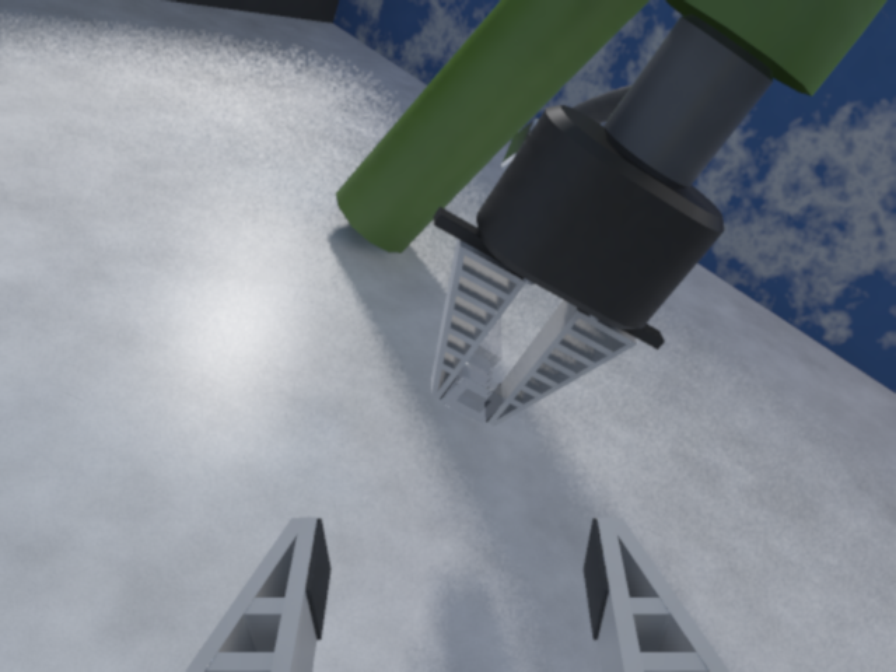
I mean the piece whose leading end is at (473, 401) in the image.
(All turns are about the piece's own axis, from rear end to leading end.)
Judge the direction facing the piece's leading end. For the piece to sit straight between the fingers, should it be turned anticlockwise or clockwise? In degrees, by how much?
anticlockwise, 3°
